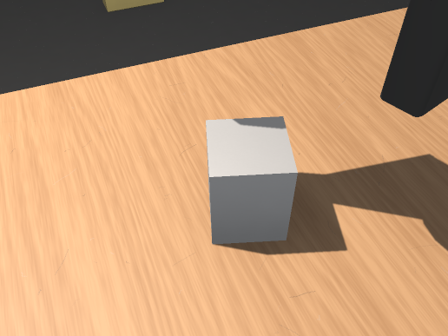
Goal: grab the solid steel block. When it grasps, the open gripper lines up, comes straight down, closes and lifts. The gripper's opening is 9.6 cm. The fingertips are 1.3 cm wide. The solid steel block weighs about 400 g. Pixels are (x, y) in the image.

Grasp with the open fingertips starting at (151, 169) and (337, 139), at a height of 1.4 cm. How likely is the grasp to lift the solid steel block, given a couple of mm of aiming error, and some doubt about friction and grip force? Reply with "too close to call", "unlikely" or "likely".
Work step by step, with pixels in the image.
Way in: clear.
The fingers overlap it by 2.9 cm from their tips.
They meet a corner or a slope.
That's too steep for friction to hold.
Answer: unlikely
